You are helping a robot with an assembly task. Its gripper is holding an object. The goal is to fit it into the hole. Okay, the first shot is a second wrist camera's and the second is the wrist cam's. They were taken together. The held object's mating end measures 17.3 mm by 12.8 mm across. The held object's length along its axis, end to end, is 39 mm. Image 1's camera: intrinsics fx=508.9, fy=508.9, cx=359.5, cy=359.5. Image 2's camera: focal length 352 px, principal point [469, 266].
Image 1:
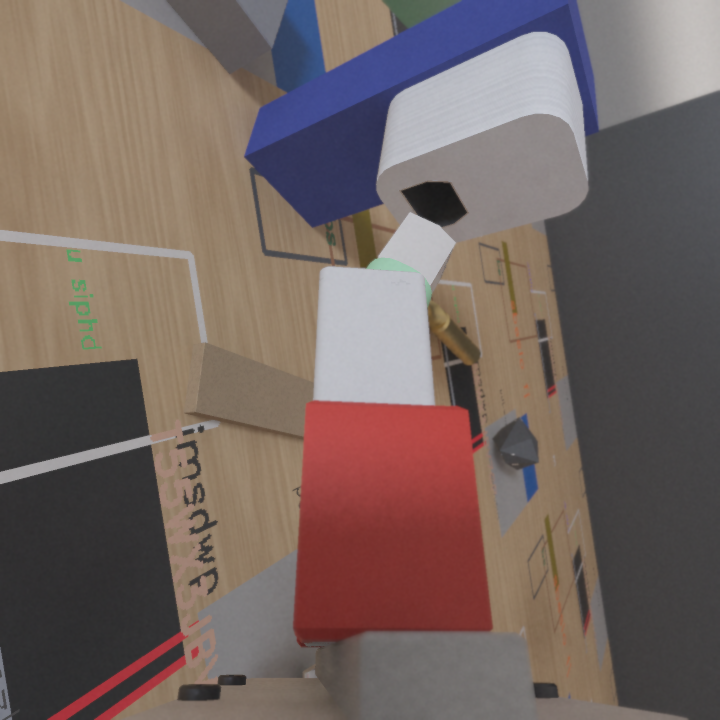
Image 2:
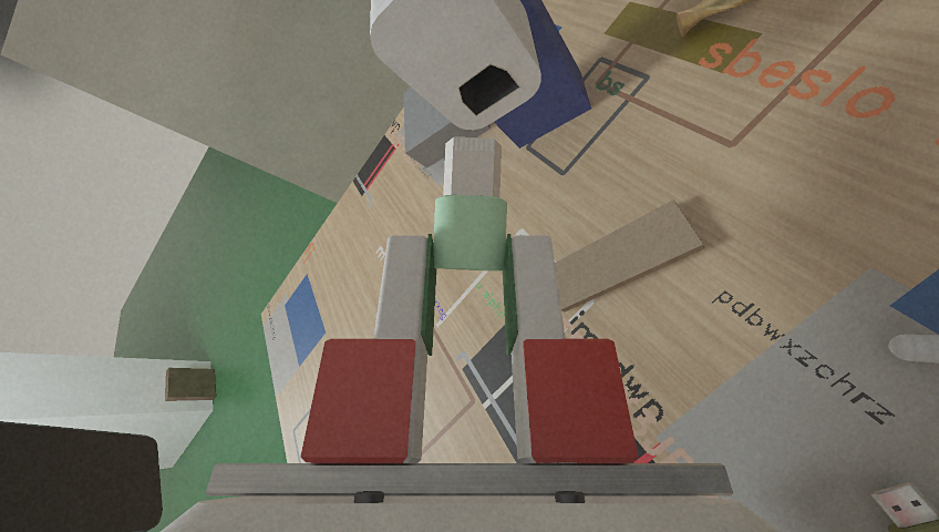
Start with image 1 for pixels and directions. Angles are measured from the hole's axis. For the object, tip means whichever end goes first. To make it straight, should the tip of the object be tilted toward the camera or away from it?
The tip should be tilted 11° toward the camera.

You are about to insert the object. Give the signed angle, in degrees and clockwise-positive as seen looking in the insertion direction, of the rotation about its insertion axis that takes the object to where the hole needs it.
-38°

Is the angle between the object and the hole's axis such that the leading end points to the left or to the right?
Right

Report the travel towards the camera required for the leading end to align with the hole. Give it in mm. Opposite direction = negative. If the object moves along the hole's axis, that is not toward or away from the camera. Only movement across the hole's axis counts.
-6.3

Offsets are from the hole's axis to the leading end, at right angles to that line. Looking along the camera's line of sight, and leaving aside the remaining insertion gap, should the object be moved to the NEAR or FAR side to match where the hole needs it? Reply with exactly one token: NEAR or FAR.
FAR

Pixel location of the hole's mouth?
[436, 205]

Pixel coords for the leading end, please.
[425, 248]

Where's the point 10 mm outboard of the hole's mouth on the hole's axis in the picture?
[433, 233]

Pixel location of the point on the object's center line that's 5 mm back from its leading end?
[417, 261]

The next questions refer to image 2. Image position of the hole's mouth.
[486, 89]

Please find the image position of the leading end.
[473, 145]

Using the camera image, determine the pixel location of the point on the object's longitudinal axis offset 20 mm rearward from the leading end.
[471, 209]

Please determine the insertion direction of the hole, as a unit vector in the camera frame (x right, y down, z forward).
[-0.09, -0.92, 0.38]

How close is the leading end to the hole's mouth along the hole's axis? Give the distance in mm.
20.3 mm

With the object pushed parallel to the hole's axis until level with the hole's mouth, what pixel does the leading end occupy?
[467, 97]

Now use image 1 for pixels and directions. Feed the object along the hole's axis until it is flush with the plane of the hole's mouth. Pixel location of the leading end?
[431, 187]

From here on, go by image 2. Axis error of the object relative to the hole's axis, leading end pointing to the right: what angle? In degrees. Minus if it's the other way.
10

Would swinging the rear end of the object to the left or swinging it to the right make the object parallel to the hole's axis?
Right
